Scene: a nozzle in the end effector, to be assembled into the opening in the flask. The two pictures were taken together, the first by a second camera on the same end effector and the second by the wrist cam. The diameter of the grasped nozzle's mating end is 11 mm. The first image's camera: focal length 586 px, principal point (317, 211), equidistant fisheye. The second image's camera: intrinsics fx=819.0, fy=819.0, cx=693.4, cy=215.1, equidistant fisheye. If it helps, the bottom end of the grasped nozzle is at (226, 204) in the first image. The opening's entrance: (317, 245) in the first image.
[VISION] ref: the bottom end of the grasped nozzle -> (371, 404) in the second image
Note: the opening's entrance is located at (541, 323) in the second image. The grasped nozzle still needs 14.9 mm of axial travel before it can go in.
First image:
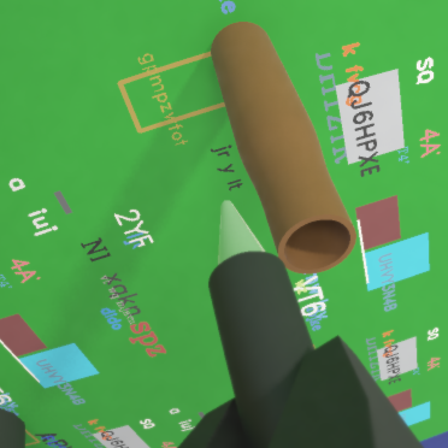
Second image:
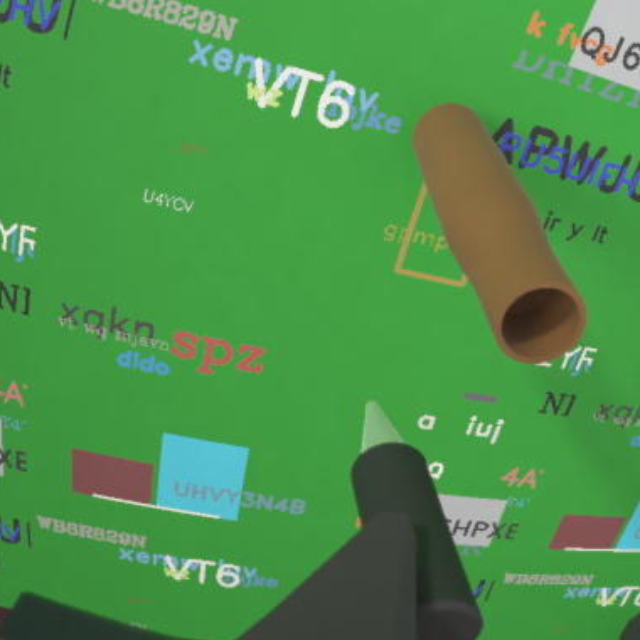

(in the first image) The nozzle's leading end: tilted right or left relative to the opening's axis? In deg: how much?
Left, 1 degree
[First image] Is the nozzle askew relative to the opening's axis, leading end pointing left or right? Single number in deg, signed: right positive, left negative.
-1
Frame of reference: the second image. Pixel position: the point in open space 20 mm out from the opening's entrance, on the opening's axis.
(568, 374)
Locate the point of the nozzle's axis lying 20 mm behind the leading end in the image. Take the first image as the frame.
(246, 275)
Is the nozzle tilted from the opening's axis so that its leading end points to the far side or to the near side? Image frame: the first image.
Near side
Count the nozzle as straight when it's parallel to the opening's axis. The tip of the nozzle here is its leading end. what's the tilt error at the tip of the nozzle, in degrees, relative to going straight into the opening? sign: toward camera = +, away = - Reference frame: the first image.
+2°
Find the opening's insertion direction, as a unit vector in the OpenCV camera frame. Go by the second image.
[-0.42, -0.42, 0.80]
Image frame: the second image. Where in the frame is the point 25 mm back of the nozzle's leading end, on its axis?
(393, 487)
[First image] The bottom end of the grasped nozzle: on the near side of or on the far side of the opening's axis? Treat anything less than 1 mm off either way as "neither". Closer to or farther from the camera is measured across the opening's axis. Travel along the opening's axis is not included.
Near side
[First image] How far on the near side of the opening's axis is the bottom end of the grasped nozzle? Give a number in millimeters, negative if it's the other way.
36.8
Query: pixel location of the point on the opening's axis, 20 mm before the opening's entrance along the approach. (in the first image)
(339, 300)
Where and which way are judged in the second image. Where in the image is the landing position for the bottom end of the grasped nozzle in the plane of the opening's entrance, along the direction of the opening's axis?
(364, 363)
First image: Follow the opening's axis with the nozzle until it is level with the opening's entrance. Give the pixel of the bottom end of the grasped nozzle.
(216, 162)
